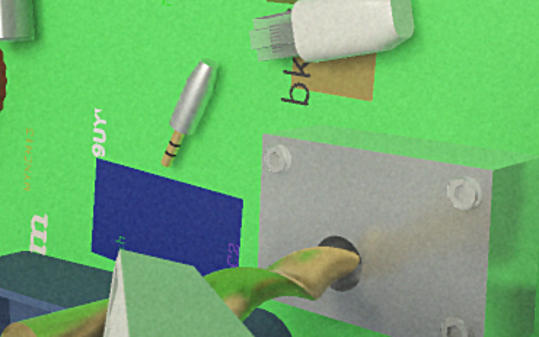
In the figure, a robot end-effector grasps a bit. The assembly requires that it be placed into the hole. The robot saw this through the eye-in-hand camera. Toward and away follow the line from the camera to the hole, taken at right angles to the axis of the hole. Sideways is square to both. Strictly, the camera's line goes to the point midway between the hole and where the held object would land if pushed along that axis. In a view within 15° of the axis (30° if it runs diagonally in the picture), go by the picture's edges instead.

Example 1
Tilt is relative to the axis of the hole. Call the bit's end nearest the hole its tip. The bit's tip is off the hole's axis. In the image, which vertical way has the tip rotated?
Down
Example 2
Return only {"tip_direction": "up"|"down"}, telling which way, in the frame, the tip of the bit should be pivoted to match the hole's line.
{"tip_direction": "up"}
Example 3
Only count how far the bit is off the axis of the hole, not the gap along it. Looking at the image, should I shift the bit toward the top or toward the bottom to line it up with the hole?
Shift it toward the top of the image.
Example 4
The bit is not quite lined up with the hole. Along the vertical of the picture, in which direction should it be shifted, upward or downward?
Upward
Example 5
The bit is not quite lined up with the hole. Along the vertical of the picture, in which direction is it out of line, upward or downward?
Downward
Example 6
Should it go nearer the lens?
No
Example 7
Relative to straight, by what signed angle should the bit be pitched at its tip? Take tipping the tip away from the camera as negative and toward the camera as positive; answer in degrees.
+1.7°
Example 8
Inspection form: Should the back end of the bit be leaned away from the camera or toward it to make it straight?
The back end should be leaned 1.7° away from the camera.
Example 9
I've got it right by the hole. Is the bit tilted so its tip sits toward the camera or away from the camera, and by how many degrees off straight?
Tip away from the camera, 1.7°
